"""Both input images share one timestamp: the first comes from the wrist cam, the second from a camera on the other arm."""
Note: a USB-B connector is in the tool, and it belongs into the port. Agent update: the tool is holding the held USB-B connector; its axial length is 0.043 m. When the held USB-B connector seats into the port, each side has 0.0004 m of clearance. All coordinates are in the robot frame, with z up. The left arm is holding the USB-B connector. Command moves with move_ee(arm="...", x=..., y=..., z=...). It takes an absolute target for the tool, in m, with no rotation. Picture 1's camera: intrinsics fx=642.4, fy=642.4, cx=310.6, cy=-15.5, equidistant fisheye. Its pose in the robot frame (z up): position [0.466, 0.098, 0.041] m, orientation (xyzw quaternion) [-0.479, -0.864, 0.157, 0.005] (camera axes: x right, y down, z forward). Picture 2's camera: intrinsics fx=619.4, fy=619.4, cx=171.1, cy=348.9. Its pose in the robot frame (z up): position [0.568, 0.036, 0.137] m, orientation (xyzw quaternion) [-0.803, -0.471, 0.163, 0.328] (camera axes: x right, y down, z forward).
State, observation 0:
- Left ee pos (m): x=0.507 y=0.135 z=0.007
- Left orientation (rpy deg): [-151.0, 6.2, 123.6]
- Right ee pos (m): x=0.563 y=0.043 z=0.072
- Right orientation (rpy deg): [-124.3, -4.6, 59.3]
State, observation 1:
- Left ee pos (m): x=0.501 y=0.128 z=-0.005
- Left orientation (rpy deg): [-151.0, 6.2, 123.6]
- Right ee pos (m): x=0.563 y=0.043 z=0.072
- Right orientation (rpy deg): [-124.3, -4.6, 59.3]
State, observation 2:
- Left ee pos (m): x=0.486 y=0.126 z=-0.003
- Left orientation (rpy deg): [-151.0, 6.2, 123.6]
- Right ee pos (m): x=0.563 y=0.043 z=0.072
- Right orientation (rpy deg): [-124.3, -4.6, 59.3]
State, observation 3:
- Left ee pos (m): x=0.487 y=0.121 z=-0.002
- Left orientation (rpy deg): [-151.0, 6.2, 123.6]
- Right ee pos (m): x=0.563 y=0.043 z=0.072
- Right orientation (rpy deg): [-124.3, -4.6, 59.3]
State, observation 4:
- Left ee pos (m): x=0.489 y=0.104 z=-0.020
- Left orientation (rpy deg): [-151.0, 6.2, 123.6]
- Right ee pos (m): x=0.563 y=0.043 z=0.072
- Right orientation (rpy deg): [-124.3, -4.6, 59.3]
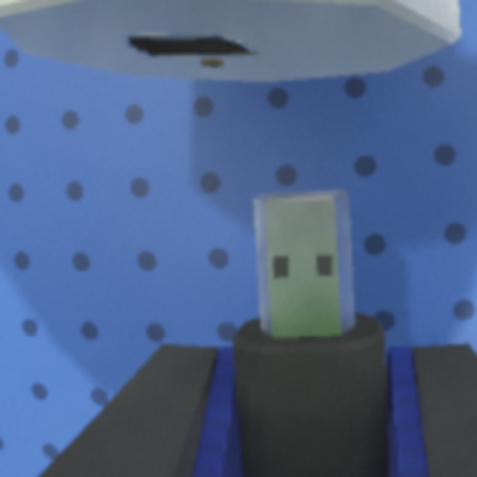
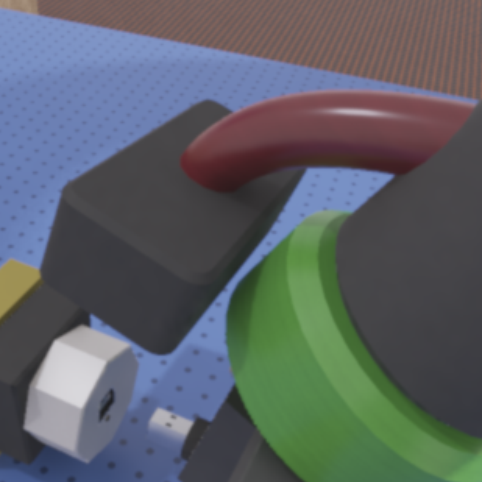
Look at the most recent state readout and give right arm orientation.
[-124.3, -4.6, 59.3]
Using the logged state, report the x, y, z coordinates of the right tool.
x=0.563 y=0.043 z=0.072
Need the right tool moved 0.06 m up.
move_ee(arm="right", x=0.563, y=0.043, z=0.132)
